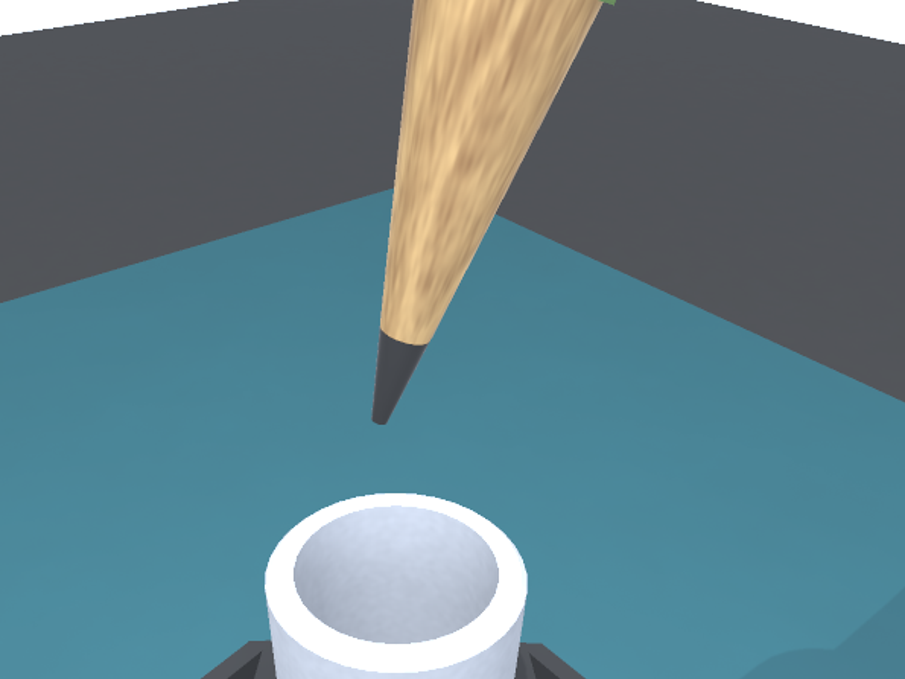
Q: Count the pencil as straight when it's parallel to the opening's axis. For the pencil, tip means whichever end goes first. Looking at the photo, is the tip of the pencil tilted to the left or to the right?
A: To the left.
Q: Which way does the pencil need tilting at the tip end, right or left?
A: Right
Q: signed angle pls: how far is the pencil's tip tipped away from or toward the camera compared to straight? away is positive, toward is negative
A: -3°
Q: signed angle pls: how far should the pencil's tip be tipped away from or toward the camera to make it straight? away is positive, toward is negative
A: +3°
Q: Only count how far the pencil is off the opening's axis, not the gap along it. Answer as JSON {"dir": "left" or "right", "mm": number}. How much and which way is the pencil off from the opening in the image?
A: {"dir": "left", "mm": 1.1}
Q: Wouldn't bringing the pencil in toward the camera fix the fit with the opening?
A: Yes
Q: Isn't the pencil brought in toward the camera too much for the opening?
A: No
